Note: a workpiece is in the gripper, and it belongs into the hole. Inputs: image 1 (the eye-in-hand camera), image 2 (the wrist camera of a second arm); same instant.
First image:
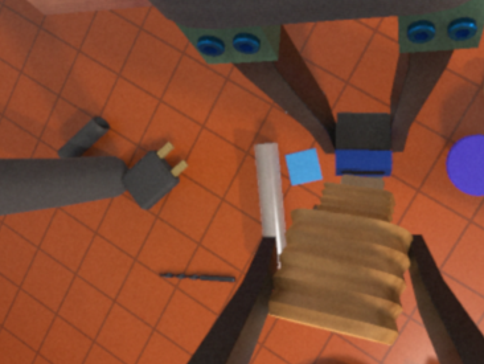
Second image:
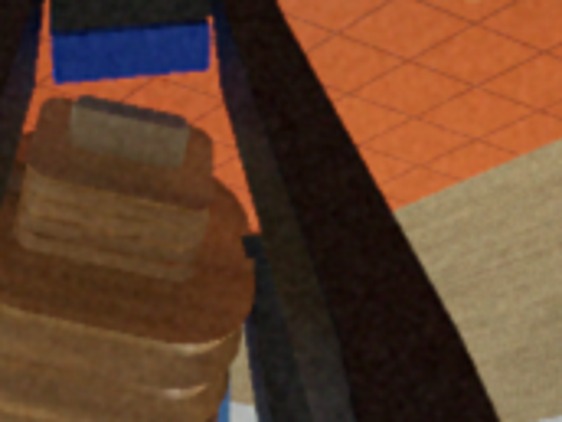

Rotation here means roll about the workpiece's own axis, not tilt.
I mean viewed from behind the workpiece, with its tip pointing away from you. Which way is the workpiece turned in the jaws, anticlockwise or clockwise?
Anticlockwise

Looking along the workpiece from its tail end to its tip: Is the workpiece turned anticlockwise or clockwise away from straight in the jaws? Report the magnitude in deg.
11.8 degrees anticlockwise

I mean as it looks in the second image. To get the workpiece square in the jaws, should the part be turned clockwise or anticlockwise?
Anticlockwise
